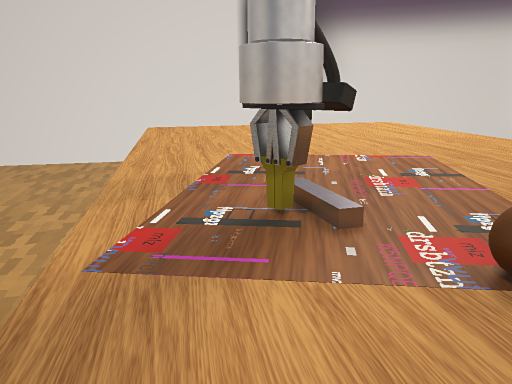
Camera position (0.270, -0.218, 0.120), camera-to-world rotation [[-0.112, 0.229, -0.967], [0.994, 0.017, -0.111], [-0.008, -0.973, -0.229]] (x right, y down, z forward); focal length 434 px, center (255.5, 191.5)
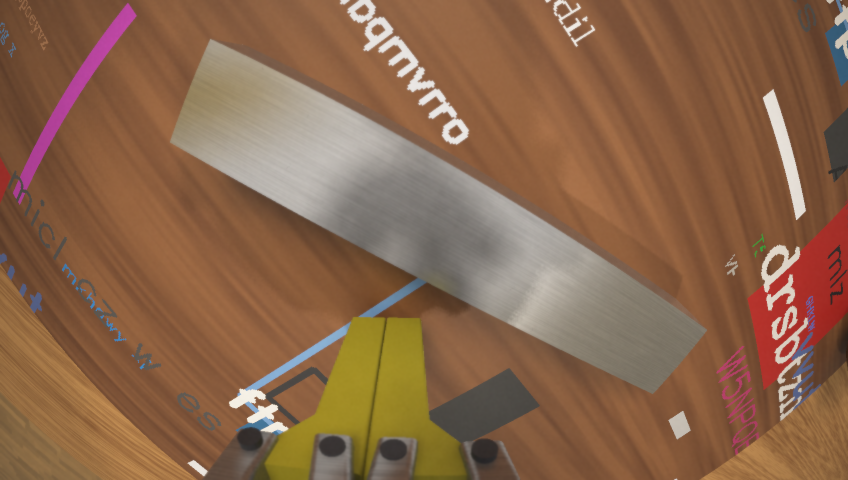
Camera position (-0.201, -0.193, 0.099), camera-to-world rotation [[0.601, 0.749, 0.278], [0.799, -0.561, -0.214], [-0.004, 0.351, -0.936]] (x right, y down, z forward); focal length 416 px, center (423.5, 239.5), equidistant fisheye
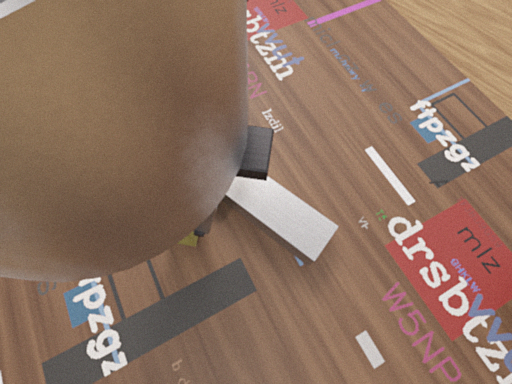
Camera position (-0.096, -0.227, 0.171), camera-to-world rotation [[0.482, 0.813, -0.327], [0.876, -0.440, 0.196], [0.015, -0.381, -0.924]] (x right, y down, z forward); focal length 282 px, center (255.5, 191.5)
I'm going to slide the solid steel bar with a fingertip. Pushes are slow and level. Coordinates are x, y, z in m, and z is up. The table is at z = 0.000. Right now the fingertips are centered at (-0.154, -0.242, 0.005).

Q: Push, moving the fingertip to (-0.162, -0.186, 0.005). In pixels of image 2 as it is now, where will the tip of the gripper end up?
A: (548, 210)

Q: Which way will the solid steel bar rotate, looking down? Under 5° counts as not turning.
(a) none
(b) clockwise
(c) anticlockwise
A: c
